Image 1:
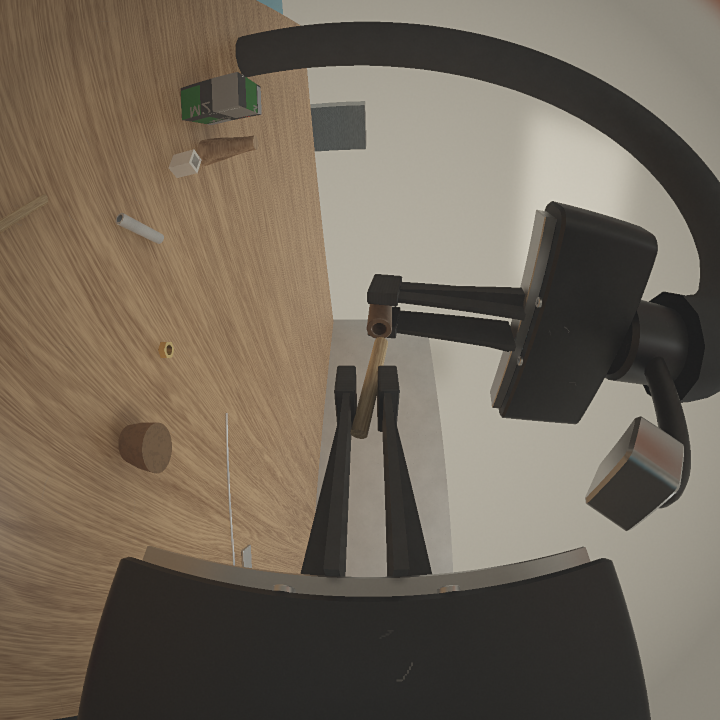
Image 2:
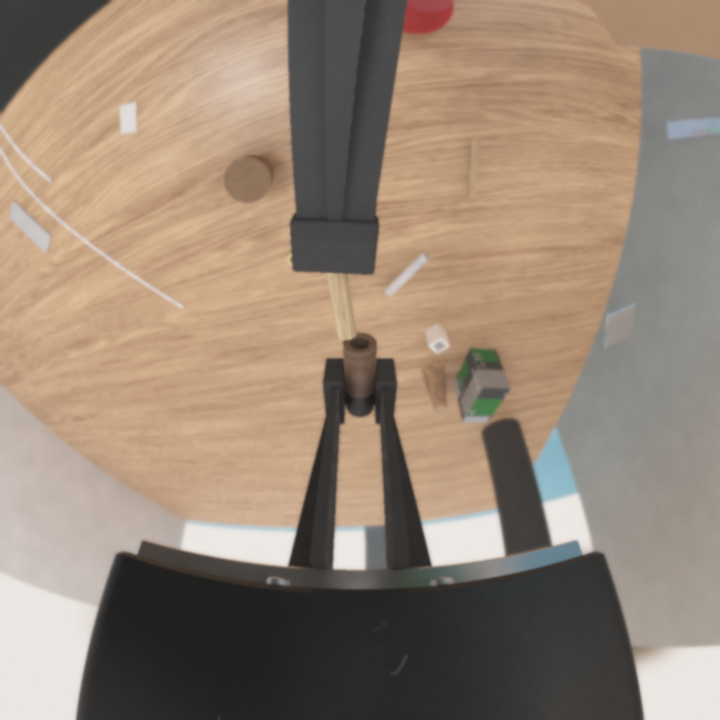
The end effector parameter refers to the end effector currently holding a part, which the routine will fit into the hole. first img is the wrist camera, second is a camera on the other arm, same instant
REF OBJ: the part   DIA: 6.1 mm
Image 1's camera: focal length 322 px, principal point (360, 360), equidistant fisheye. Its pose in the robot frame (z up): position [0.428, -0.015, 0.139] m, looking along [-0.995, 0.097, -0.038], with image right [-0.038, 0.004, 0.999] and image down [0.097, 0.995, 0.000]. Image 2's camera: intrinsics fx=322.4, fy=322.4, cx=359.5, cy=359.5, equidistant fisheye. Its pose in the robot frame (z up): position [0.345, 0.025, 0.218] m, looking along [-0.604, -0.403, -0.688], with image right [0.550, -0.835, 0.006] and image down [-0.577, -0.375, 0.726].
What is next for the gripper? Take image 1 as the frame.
Swing the part's back end 7° right and 7° towards the camera, pivoting on its leading end. Move the part 1.3 mm left and 4.0 mm towards the camera. Then guide it straight in.
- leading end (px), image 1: (381, 342)
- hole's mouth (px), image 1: (379, 329)
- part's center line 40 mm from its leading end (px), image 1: (363, 416)
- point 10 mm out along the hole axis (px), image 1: (378, 342)
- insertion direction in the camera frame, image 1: [0.09, -0.63, 0.77]
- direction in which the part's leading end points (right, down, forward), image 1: [0.21, -0.71, 0.68]
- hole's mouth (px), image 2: (359, 342)
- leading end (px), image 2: (347, 334)
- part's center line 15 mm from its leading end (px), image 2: (340, 291)
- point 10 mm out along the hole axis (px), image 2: (359, 317)
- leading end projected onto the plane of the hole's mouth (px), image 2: (347, 344)
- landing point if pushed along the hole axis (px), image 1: (381, 336)
